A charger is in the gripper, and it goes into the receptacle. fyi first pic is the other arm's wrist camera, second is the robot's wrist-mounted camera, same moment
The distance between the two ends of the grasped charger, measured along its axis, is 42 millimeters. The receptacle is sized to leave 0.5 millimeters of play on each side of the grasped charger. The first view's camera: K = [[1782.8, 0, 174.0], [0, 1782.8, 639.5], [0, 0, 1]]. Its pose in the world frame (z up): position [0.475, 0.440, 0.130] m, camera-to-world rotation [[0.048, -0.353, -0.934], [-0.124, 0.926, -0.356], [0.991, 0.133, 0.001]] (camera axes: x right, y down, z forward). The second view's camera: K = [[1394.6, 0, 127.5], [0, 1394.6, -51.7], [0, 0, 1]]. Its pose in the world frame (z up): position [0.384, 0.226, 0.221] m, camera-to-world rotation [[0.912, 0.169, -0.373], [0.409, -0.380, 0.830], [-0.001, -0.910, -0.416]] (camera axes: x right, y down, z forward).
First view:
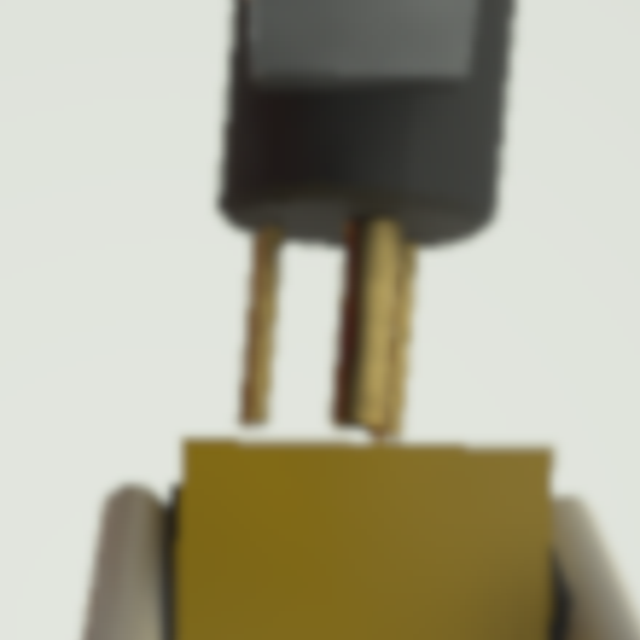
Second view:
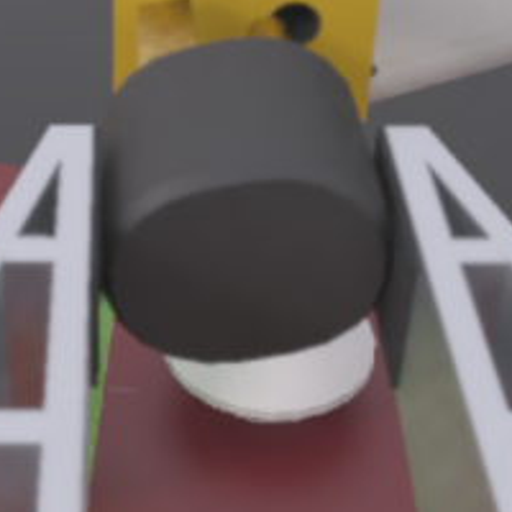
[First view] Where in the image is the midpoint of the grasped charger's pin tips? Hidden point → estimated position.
(335,432)
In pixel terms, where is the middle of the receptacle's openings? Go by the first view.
(351,450)
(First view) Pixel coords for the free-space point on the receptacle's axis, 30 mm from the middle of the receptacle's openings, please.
(362,101)
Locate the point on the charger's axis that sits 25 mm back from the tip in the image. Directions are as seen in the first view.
(359,148)
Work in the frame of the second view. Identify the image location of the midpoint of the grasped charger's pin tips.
(217,40)
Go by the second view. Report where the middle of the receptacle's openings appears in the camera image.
(245,24)
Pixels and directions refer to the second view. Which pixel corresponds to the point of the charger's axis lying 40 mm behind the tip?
(246,262)
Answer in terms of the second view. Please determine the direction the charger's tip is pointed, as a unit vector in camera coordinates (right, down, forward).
[-0.01, -0.46, 0.89]
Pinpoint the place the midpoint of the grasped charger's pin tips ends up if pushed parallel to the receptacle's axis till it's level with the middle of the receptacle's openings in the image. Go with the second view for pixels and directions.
(216,32)
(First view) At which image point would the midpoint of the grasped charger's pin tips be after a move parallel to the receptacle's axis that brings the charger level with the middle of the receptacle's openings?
(334,451)
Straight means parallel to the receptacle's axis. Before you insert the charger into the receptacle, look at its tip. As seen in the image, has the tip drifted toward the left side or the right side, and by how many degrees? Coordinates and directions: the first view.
The left side, 3 degrees
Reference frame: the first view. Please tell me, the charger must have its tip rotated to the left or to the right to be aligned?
To the right.
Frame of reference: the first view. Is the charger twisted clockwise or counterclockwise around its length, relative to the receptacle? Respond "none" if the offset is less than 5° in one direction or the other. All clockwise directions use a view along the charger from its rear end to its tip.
Counterclockwise
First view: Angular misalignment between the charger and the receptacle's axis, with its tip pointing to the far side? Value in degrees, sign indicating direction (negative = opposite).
0
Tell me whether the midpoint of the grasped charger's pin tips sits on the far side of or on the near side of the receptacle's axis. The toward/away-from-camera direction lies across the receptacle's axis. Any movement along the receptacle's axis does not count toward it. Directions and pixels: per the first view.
Far side
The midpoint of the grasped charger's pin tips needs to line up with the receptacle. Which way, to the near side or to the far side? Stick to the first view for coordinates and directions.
Near side
